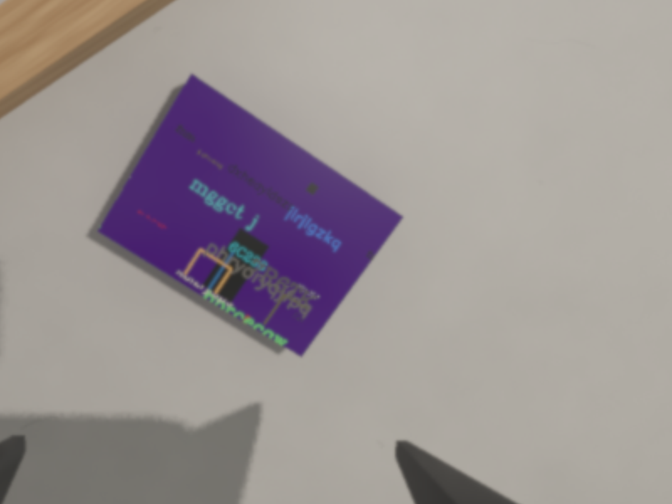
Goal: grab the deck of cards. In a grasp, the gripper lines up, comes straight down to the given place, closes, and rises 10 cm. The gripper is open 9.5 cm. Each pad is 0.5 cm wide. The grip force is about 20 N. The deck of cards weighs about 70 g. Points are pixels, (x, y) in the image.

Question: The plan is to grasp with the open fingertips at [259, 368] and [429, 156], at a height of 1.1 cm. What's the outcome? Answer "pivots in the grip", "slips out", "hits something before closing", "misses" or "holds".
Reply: holds
